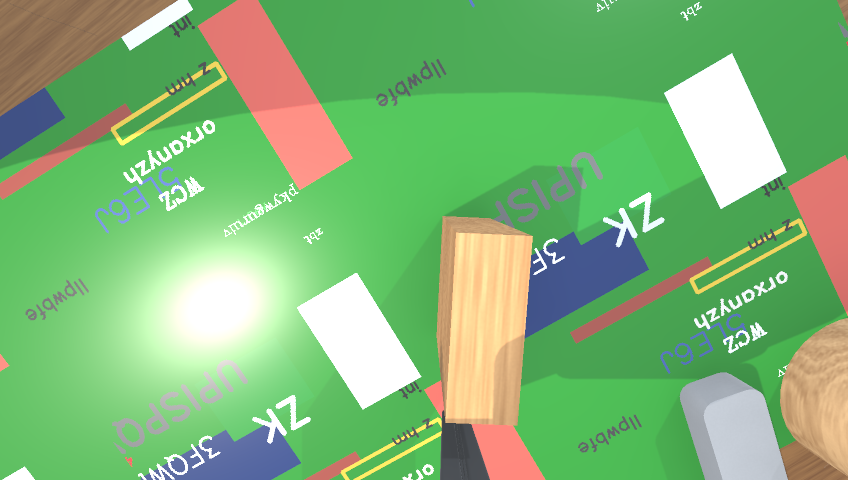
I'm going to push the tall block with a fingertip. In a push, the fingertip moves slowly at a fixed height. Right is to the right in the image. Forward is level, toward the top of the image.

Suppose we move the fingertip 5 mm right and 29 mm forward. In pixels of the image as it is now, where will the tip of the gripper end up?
[469, 351]

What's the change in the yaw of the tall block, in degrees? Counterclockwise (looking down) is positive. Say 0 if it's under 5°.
0
